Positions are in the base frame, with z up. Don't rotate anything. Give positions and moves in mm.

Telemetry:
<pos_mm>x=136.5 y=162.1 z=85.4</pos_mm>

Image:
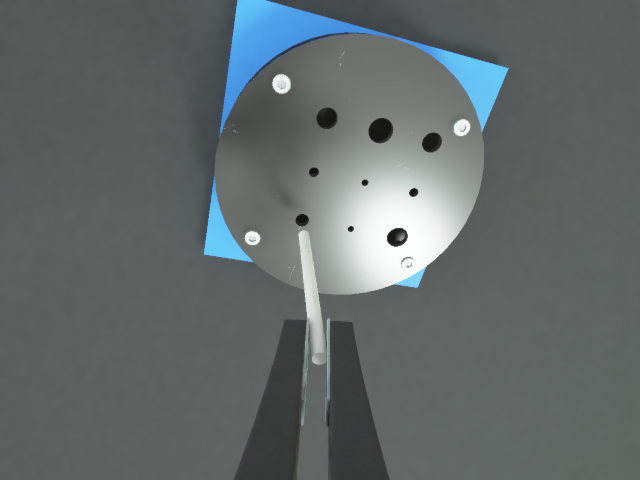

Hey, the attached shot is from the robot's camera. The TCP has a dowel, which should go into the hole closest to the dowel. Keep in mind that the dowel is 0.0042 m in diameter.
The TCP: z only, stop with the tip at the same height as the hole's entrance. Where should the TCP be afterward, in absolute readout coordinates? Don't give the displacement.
x=136.5 y=162.1 z=71.4
